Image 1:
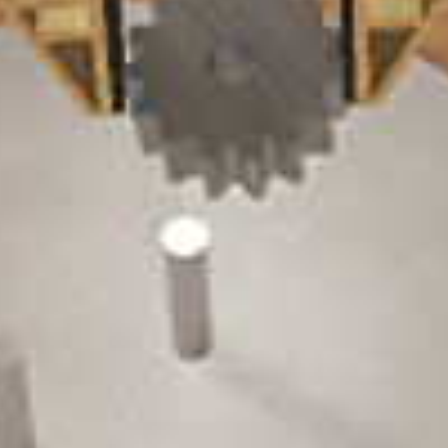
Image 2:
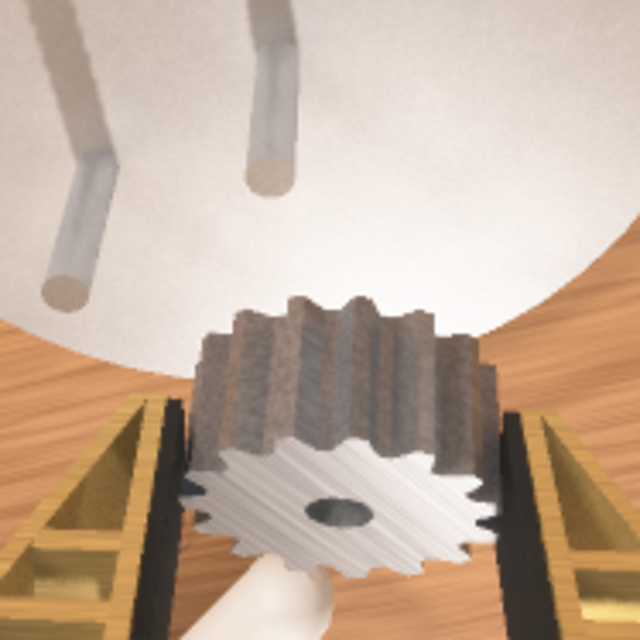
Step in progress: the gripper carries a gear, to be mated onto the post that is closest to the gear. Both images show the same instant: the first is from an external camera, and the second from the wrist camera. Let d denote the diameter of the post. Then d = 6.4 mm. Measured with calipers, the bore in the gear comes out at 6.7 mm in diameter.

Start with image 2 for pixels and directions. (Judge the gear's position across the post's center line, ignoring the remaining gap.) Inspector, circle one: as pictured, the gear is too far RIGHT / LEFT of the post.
Right
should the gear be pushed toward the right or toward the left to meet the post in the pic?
toward the left
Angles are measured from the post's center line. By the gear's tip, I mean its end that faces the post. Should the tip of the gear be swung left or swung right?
It should be swung left.
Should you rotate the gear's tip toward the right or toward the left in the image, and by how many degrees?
Toward the left, 3°
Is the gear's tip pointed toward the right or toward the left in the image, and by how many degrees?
Toward the right, 3°
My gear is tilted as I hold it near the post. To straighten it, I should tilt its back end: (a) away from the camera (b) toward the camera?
b
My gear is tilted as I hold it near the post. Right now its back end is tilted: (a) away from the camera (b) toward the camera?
a
